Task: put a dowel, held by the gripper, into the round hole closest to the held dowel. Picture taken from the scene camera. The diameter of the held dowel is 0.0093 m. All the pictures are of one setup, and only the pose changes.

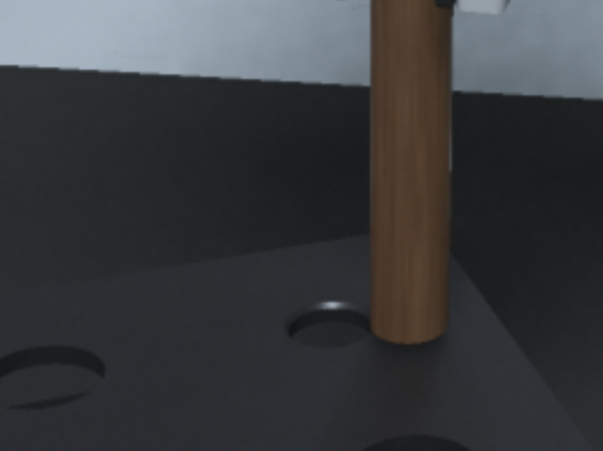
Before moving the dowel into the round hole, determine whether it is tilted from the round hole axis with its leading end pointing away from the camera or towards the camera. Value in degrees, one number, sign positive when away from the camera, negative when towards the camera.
1
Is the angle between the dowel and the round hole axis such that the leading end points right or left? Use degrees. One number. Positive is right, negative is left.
-1
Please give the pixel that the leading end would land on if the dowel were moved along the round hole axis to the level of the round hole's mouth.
(409, 331)
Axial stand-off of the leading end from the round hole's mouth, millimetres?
1 mm

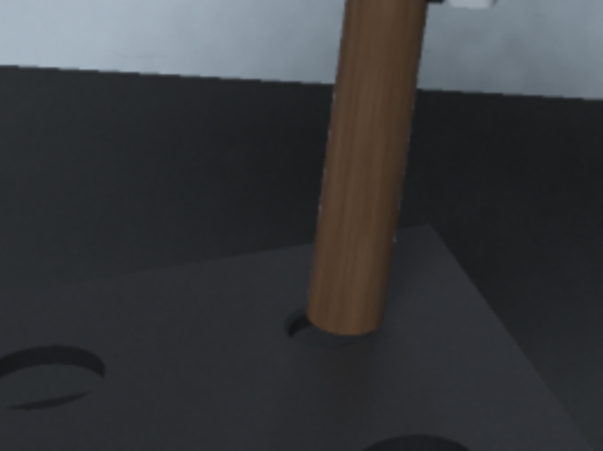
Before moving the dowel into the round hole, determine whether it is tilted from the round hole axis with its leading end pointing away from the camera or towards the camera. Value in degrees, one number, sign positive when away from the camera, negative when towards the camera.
2
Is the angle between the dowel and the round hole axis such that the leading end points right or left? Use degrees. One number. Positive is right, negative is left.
-7
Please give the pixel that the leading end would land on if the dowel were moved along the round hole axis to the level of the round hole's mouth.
(345, 319)
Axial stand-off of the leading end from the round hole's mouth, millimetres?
1 mm

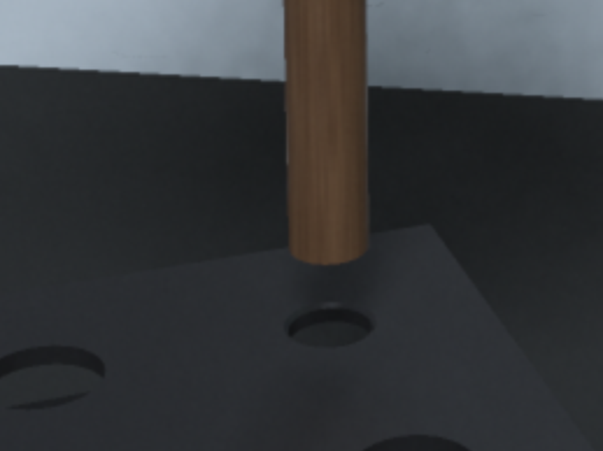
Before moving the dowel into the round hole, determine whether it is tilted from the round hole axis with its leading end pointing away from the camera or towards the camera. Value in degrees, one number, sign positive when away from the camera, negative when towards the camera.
0
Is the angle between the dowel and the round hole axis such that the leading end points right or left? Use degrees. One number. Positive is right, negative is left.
0
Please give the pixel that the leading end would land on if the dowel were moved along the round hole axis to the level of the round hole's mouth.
(330, 323)
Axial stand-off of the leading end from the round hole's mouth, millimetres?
10 mm

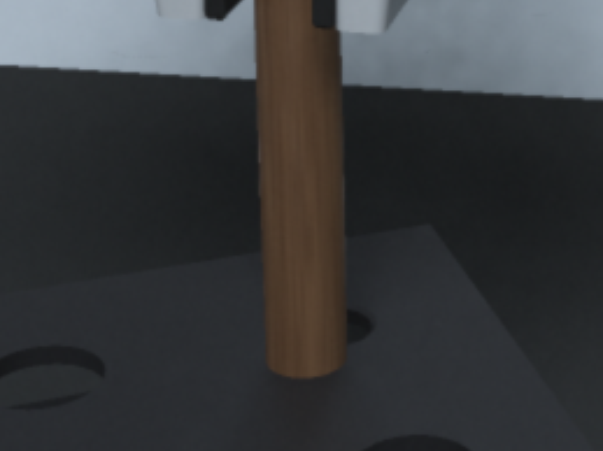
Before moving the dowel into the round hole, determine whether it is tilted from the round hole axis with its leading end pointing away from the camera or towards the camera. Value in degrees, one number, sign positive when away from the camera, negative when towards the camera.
0
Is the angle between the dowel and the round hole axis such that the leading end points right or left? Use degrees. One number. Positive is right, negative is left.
0
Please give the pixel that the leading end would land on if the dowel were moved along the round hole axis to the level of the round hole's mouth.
(306, 358)
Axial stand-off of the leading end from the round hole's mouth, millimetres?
0 mm

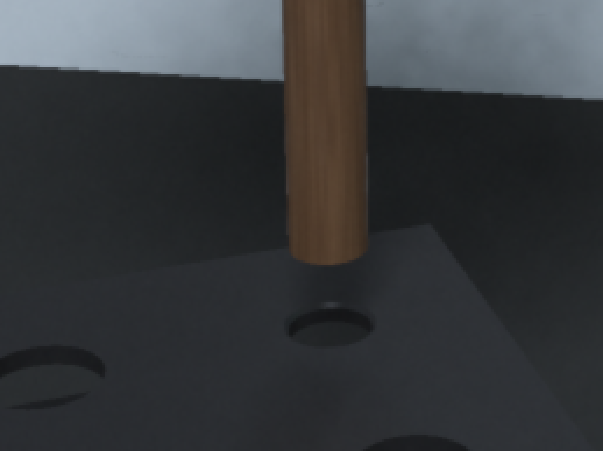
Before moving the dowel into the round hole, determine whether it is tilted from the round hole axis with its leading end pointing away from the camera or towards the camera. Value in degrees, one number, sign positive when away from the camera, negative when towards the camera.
0
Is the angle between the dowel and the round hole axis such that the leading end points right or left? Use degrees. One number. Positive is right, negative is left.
0
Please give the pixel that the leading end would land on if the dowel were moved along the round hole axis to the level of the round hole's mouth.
(330, 324)
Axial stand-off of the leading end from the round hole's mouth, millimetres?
11 mm

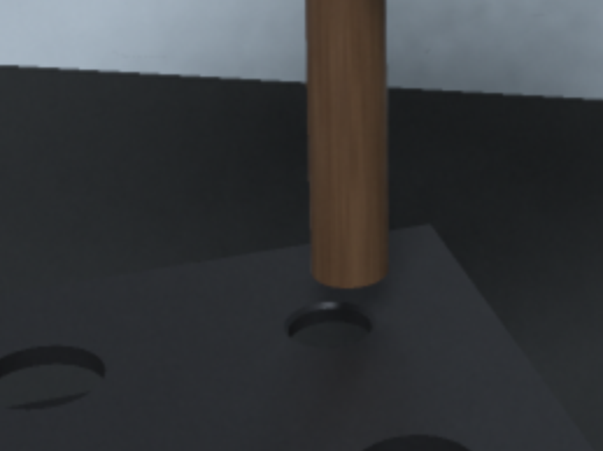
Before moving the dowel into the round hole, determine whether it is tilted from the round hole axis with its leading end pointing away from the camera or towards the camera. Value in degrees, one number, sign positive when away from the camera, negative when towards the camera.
0
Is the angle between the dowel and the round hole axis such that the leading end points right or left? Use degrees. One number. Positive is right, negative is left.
0
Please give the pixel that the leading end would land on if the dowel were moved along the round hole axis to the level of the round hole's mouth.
(350, 305)
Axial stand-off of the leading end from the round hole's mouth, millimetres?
5 mm

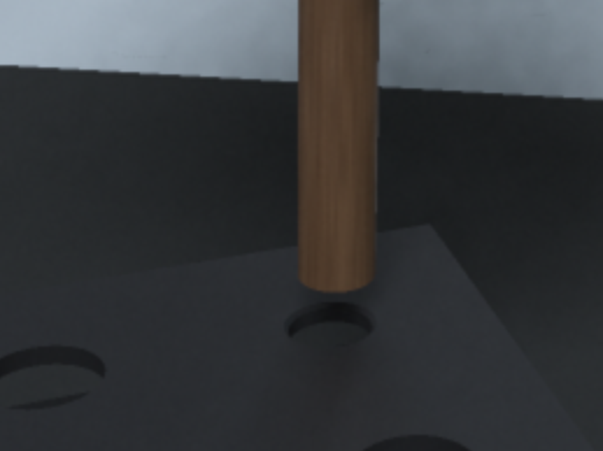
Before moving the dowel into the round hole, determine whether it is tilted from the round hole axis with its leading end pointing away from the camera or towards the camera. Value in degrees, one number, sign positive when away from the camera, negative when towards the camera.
0
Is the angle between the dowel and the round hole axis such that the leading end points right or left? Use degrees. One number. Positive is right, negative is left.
-1
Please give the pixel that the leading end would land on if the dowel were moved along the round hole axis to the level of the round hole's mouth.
(337, 308)
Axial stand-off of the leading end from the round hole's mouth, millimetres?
5 mm

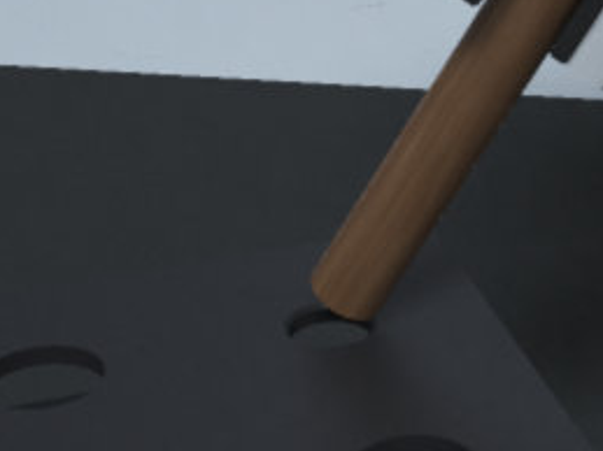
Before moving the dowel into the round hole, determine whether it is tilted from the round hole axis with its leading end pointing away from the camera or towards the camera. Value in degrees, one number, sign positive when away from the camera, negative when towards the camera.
9
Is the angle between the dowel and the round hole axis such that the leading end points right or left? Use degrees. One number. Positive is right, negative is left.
-28
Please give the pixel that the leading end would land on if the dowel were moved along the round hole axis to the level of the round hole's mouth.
(346, 317)
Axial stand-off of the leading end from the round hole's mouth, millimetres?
3 mm
